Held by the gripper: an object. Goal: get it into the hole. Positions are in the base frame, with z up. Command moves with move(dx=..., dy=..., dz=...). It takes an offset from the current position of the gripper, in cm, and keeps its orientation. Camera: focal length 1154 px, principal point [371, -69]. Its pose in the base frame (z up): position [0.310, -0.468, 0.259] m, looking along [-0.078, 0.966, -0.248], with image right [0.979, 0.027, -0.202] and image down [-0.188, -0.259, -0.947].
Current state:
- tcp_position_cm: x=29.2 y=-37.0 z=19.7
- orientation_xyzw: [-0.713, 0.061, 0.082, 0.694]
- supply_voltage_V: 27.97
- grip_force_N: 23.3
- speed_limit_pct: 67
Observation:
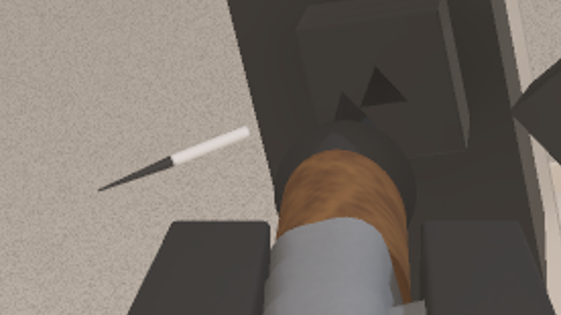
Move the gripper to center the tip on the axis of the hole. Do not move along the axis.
move(dx=0.3, dy=0.0, dz=-0.2)
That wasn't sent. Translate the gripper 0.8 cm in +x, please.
move(dx=0.8, dy=0.0, dz=0.0)
